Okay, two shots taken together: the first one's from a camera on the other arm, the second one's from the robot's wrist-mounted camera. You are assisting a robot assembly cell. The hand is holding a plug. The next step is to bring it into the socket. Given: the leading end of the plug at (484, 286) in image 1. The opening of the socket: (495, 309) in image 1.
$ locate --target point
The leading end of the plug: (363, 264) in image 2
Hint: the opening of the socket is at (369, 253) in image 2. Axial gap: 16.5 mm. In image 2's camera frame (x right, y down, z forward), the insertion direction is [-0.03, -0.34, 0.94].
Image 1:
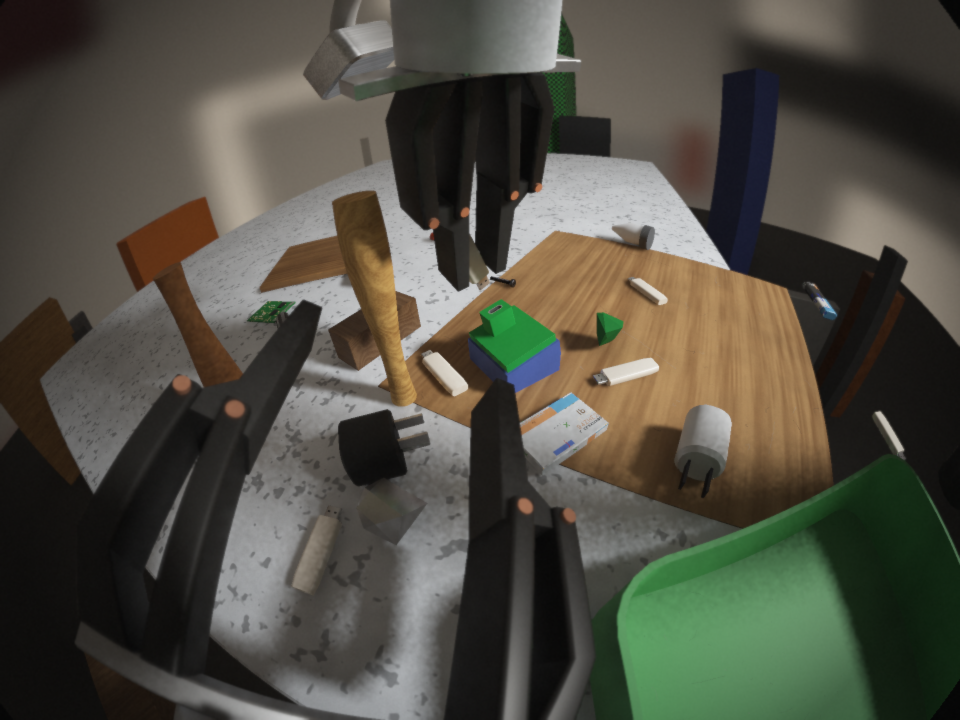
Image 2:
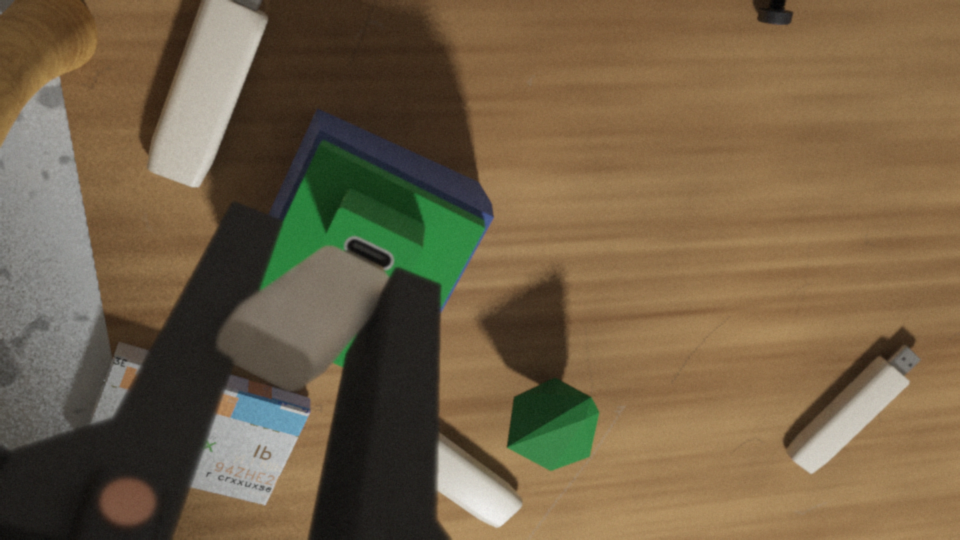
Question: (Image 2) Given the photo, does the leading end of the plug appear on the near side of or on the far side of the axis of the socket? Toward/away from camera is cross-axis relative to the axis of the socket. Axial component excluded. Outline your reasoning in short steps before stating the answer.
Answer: Image 2: tip at (363, 264), socket at (369, 253)
Image 1: tip at (484, 286), socket at (495, 309)
Let g be the gap along the axis, d the offset away from image 2's camera, and s the offset to the right in image 2
s ≈ -0.4 mm
In image 2 it looks 2.1 mm out along the axis: 0.34 g + 0.94 d = 2.1
In image 1 it looks 14.9 mm out along the axis: 0.8 g - 0.5 d + 0.34 s = 14.9
Solving: g = 16.5 mm, d = -3.7 mm
Final answer: near side
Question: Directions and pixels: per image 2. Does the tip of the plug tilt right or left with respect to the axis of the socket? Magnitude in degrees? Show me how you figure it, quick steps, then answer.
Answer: Tip at (363, 264)
30 mm back along its center line: (308, 315)
If it were straight, that would be at (339, 340)
The difference has a component of 37.0 px left
At about 7.61 px/mm, that's 37.0 / 7.61 = 4.9 mm
Its tail end leans asin(4.9 / 30) = 9° that way, so its tip points right
Final answer: right, 9°
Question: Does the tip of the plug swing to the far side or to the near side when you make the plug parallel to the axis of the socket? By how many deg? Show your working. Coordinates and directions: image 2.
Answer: Tip at (363, 264)
30 mm back along its center line: (308, 315)
If it were straight, that would be at (339, 340)
The difference has a component of 14.0 px to the near side
At about 6.84 px/mm, that's 14.0 / 6.84 = 2.0 mm
Its tail end leans asin(2.0 / 30) = 4° that way, so its tip points to the far side
Final answer: near side, 4°
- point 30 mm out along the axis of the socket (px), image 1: (484, 268)
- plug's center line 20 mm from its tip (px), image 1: (470, 260)
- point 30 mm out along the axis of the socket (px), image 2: (349, 316)
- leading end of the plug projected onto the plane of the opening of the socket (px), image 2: (372, 234)
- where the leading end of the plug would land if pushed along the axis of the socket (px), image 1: (490, 307)
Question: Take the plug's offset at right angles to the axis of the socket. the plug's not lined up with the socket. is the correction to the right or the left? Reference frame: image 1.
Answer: to the right
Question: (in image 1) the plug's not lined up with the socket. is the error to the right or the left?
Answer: to the left
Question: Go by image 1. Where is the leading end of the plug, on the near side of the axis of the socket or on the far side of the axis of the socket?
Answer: far side
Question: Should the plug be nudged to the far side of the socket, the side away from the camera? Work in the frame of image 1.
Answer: No
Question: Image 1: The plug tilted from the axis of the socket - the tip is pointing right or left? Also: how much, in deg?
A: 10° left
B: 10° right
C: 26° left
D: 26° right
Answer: B
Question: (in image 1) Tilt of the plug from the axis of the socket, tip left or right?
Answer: right
